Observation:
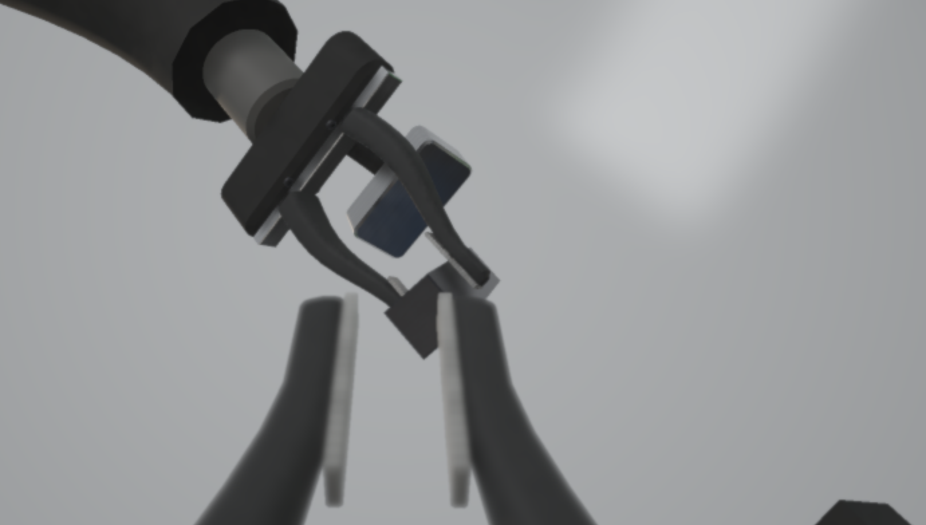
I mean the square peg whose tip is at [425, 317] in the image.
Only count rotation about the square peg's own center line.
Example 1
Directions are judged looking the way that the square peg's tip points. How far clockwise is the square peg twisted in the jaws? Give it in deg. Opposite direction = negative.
-7
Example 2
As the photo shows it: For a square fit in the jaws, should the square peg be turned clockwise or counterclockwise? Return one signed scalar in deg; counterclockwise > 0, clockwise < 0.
7
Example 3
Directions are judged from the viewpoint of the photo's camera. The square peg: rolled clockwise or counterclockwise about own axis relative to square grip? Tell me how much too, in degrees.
7° clockwise
